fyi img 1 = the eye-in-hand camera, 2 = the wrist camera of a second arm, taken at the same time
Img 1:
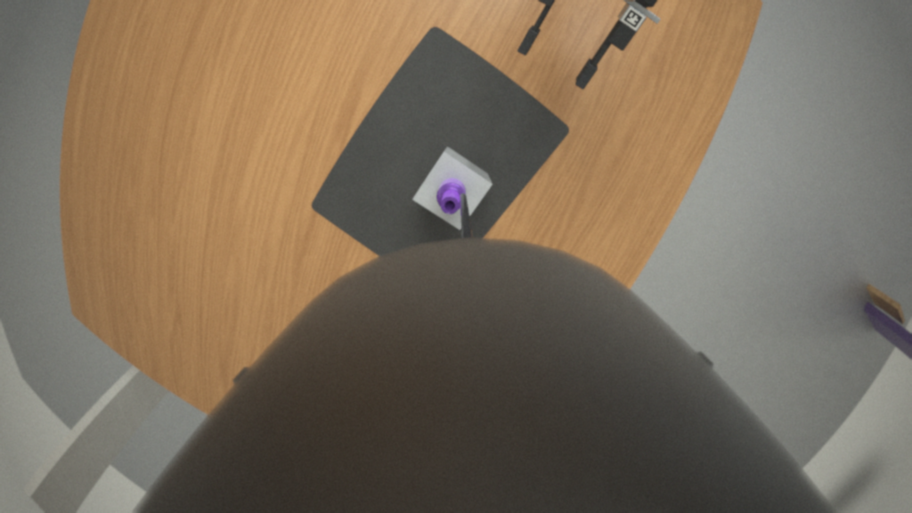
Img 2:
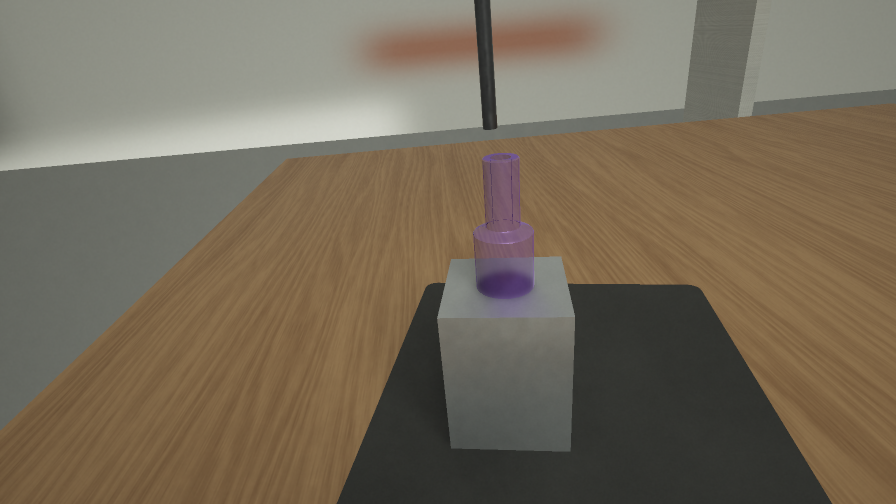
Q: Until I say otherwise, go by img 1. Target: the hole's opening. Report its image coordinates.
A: (449, 205)

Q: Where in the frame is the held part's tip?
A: (463, 196)

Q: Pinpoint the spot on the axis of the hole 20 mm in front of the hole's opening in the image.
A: (448, 211)

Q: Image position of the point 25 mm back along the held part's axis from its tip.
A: (463, 203)

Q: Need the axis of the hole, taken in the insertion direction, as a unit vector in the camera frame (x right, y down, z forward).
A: [0.02, -0.37, 0.93]

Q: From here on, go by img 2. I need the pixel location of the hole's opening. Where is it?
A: (500, 157)

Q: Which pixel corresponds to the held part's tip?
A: (490, 128)

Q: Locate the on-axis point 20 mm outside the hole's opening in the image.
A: (498, 108)

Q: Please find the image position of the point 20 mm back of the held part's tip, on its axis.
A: (486, 73)

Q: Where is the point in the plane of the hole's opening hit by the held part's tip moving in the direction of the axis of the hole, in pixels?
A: (491, 167)

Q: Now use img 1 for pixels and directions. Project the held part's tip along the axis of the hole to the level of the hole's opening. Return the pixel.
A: (463, 193)

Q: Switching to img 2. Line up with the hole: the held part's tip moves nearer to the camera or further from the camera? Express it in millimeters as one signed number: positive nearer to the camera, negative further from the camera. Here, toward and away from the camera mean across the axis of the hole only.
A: -14.9

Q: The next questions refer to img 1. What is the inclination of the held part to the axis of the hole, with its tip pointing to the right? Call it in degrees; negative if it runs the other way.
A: -1
